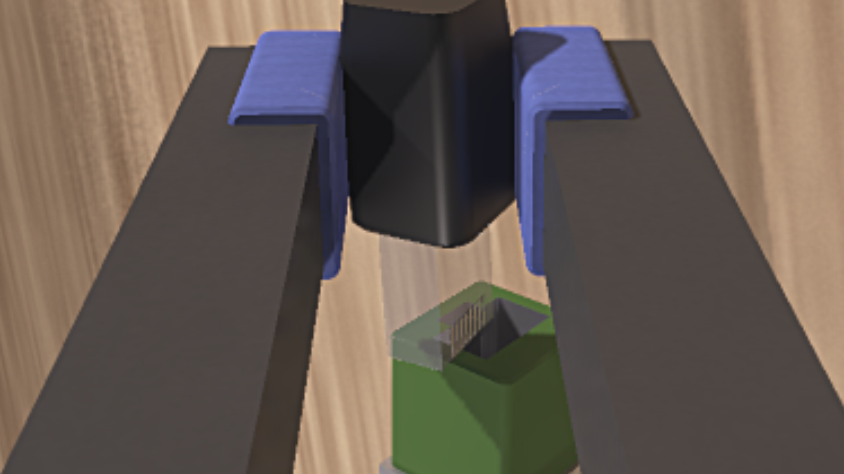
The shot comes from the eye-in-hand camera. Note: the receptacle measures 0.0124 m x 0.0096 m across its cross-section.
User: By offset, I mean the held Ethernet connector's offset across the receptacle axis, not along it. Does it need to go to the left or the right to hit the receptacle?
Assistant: right

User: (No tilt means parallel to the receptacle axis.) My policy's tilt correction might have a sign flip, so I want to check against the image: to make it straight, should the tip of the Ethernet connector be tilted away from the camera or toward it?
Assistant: The tip should be tilted toward the camera.

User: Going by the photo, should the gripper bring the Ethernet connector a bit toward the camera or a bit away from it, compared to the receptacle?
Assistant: A bit away from the camera, 7.9 mm.

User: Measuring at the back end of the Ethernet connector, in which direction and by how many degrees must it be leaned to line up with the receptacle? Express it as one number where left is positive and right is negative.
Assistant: -3°

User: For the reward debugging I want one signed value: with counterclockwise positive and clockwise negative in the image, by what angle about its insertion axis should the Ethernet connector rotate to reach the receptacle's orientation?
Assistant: -10°

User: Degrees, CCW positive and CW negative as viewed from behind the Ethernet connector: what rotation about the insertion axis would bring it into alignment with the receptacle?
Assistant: -10°

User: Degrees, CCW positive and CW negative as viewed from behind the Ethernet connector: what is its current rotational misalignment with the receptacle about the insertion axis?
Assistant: 10°
